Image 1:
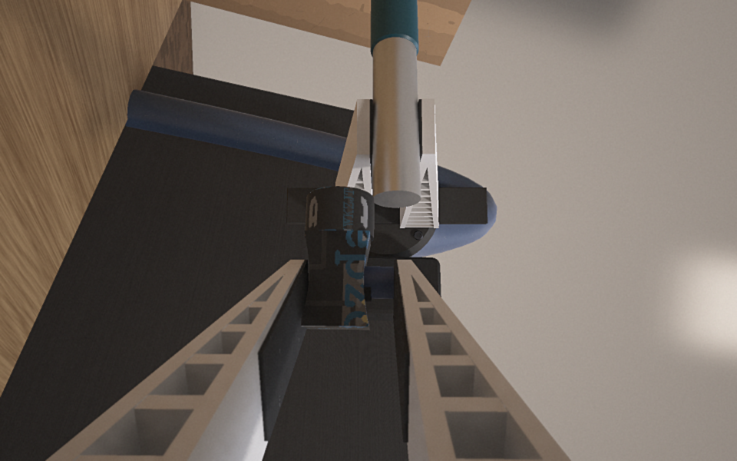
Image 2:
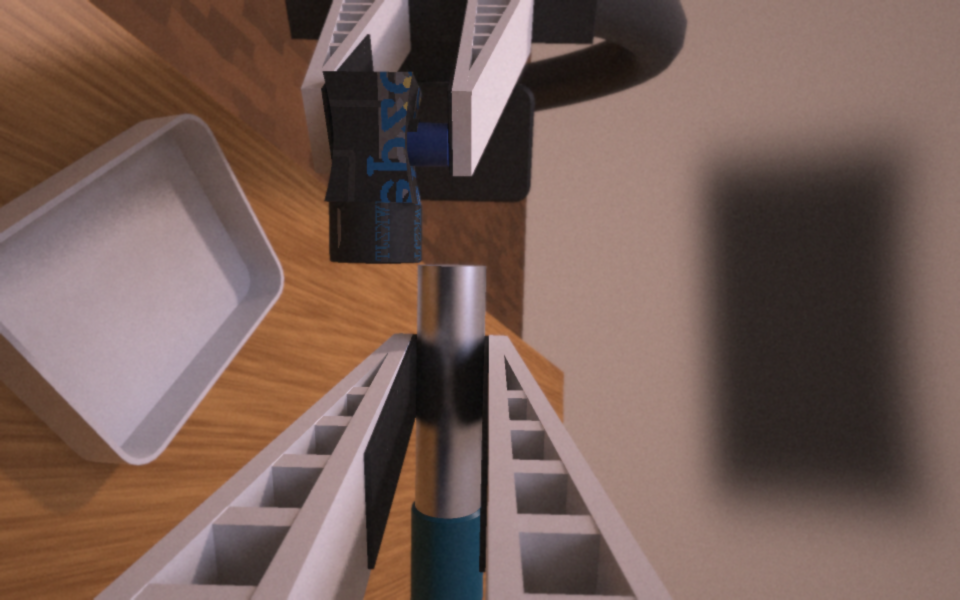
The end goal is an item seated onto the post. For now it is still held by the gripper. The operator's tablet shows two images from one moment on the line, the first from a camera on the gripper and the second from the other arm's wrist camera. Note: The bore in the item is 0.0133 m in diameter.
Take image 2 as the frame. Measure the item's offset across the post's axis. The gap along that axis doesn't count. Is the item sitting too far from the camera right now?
Yes
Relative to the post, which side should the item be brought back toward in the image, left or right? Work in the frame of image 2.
Right
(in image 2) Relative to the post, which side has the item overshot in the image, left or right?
Left
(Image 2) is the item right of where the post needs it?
no
